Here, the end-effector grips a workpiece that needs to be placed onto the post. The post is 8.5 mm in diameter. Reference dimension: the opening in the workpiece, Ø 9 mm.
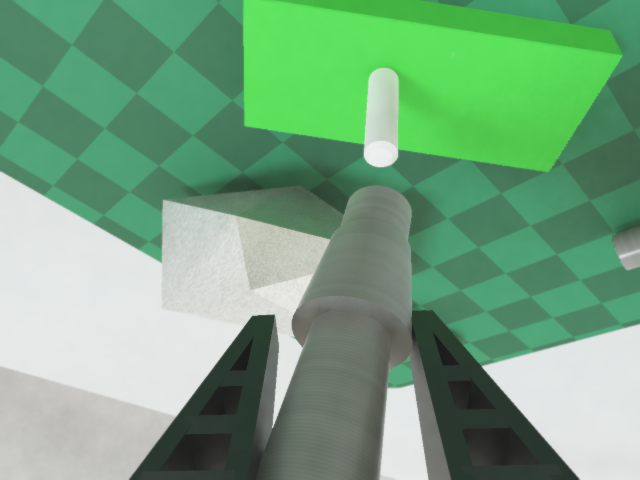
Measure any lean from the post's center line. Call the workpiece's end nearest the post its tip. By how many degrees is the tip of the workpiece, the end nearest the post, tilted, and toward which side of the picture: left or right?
7° to the right
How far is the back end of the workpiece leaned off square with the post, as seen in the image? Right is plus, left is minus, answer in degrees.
-7°
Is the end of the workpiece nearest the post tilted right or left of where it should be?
right
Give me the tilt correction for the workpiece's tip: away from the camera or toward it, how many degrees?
Toward the camera, 8°
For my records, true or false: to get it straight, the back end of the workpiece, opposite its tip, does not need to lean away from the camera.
False
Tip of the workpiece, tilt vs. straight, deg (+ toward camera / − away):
-8°
